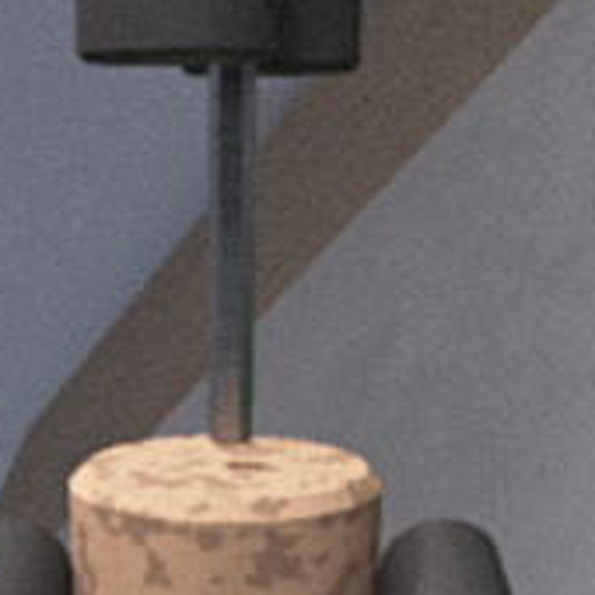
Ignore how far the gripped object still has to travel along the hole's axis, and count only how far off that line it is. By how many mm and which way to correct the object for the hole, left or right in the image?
2 mm right
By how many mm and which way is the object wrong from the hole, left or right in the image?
2 mm left
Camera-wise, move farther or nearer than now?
Nearer
